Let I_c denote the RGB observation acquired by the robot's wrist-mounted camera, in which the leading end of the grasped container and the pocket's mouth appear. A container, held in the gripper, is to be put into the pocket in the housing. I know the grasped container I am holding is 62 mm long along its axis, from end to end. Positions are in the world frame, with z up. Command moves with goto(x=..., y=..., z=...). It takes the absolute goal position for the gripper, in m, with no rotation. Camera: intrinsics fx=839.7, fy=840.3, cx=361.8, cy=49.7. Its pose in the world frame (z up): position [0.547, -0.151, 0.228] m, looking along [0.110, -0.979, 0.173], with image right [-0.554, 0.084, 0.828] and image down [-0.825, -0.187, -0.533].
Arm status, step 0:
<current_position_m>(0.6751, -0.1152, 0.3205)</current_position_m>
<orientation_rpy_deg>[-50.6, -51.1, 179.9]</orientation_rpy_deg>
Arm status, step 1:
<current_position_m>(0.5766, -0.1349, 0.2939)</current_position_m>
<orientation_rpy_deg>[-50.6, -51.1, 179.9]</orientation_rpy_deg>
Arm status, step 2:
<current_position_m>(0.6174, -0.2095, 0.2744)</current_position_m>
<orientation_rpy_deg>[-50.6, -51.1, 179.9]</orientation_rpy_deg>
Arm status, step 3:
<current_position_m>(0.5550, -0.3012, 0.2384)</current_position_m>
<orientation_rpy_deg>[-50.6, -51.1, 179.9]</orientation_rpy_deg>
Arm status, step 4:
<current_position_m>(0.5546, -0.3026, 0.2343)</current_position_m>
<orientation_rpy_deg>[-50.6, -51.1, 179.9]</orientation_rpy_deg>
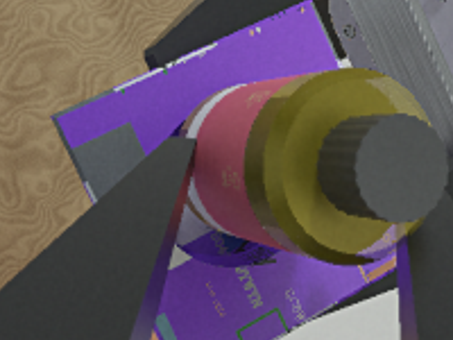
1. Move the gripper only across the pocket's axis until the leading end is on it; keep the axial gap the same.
goto(x=0.5503, y=-0.3031, z=0.2313)
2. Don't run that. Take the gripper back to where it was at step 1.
goto(x=0.5766, y=-0.1349, z=0.2939)
